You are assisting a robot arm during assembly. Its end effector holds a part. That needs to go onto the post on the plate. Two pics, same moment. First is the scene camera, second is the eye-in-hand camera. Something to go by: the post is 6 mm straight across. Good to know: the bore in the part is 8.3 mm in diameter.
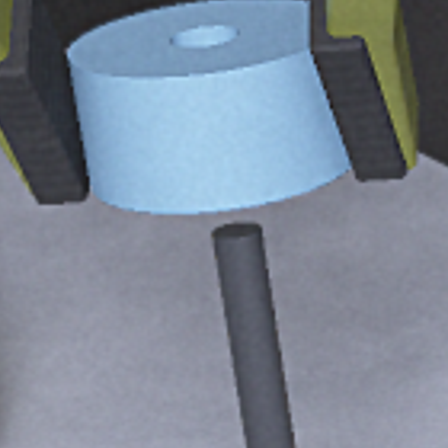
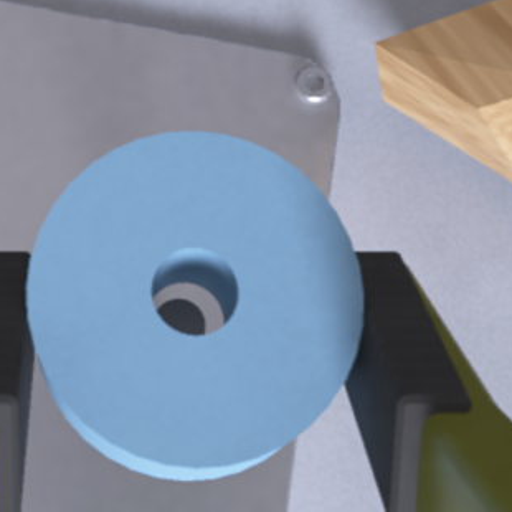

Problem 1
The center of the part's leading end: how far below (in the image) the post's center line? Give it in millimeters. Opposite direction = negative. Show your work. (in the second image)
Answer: Bottom at (184, 322), post at (179, 325)
Gap along the axis ≈ 7.9 mm
Pushed straight on, it lands at (180, 334)
Its miss has a component of 9.2 px down in the image
Scale that way ≈ 9.09 px/mm
Offset = 9.2 / 9.09 = 1.0 mm
Answer: 1.0
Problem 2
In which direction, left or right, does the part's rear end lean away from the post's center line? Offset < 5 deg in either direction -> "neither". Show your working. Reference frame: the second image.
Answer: Bottom at (184, 322)
10 mm back along its center line: (190, 304)
If it were straight, that would be at (190, 304)
The difference has a component of 0.2 px left
At about 10.1 px/mm, that's 0.2 / 10.1 = 0.0 mm
Its rear end leans asin(0.0 / 10) = 0° that way
Answer: neither
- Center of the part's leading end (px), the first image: (226, 170)
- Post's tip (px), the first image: (236, 230)
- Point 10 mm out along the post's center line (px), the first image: (223, 150)
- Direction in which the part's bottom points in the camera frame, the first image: [0.08, 0.90, 0.42]
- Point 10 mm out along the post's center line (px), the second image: (184, 308)
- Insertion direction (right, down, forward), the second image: [0.00, 0.39, 0.92]
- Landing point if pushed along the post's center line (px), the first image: (236, 233)
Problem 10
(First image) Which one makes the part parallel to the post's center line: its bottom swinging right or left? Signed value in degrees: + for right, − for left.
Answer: 0
